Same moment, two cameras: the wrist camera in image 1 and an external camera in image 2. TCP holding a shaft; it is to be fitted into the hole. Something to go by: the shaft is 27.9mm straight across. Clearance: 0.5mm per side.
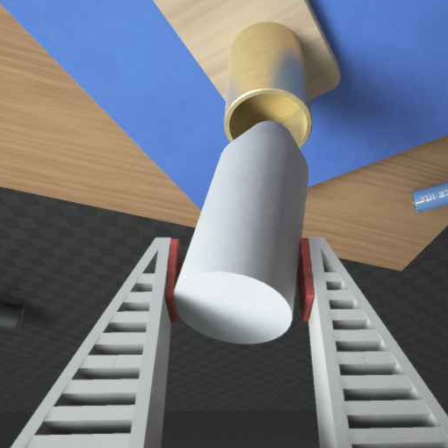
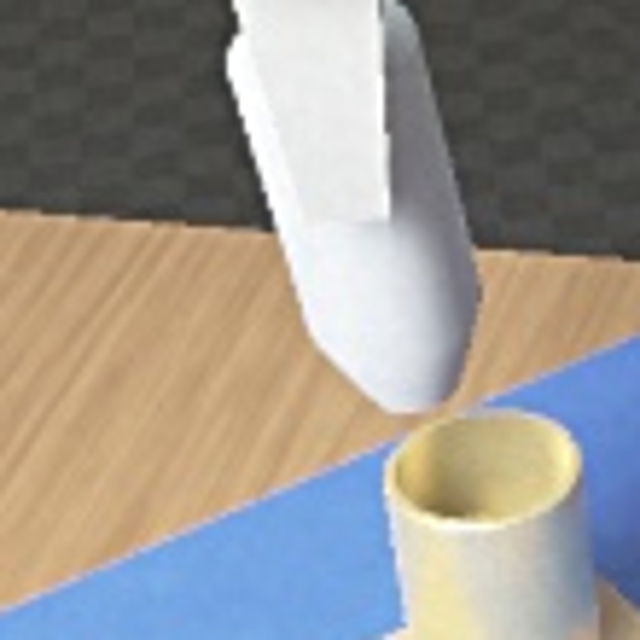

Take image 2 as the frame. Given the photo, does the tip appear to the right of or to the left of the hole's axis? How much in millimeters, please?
left, 8.7 mm
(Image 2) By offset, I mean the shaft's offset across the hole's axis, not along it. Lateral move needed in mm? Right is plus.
8.7 mm
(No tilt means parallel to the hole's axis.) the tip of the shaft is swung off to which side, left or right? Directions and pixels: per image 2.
right
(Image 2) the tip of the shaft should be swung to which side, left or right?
left
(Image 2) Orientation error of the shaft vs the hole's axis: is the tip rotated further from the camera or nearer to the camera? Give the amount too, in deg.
further, 8°
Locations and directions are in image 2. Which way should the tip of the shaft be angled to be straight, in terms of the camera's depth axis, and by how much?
Toward the camera, 8°
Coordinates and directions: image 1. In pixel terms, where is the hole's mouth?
[268, 127]
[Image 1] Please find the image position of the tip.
[270, 140]
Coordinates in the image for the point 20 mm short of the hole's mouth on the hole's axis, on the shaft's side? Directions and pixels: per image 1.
[268, 164]
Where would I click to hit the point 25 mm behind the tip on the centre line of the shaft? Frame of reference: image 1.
[259, 189]
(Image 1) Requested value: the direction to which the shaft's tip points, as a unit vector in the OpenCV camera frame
[0.15, -0.71, 0.69]
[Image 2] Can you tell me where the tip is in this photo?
[416, 380]
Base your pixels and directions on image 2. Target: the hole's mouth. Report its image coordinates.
[482, 466]
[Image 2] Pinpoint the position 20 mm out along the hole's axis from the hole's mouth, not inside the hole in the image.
[469, 367]
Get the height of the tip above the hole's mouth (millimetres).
18.2 mm
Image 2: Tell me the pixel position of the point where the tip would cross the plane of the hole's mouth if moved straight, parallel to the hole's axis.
[429, 469]
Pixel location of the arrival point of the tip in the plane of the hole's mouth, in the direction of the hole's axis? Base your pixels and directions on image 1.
[269, 107]
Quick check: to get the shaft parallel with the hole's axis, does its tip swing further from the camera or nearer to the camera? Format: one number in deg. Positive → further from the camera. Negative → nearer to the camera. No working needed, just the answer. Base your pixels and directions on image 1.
-5
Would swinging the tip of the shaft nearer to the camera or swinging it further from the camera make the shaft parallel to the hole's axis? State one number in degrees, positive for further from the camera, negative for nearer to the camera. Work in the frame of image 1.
-5
